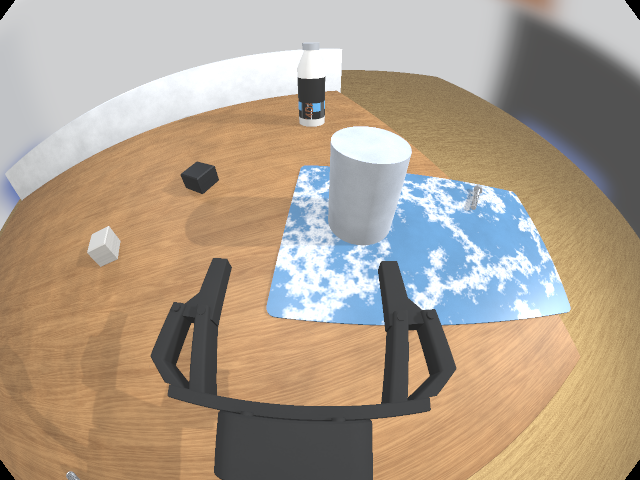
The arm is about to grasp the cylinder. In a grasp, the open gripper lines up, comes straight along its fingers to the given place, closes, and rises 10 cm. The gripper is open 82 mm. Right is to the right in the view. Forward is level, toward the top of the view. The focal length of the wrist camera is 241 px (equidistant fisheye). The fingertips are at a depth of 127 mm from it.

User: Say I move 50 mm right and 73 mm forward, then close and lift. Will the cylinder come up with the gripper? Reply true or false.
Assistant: false

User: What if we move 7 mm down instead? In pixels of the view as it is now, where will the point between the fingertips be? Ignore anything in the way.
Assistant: (303, 273)

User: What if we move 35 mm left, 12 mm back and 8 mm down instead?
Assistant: (239, 290)

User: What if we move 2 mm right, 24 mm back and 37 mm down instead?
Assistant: (308, 330)

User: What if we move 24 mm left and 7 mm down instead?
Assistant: (261, 272)
